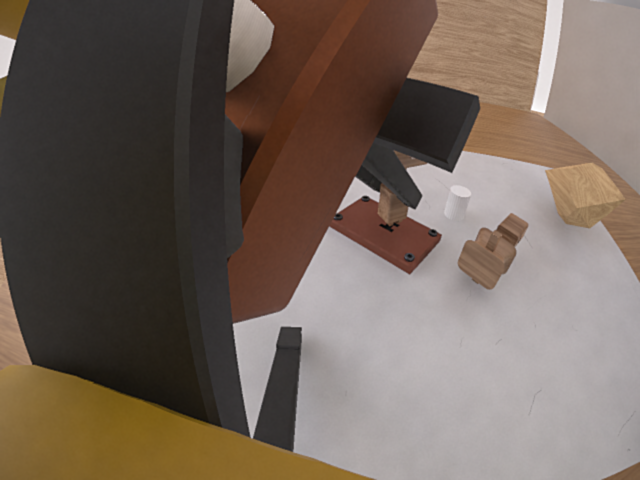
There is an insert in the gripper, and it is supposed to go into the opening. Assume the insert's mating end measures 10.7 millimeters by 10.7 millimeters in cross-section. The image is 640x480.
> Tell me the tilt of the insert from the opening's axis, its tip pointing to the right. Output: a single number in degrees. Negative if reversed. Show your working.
Tip at (391, 221)
50 mm back along its center line: (400, 156)
If it were straight, that would be at (400, 156)
The difference has a component of 0.0 px to the right
At about 1.64 px/mm, that's 0.0 / 1.64 = 0.0 mm
Its top leans asin(0.0 / 50) = 0° that way
Answer: 0
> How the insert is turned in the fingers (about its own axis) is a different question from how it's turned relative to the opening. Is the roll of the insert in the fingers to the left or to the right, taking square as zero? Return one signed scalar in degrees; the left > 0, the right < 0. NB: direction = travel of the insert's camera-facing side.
23
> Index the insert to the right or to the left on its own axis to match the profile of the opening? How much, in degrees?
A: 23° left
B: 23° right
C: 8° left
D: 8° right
B
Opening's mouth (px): (389, 225)
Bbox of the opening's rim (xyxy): [379, 218, 399, 232]
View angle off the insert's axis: 53°
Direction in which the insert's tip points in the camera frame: [0.03, 0.74, 0.67]
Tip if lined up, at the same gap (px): (390, 219)
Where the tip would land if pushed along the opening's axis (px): (390, 227)
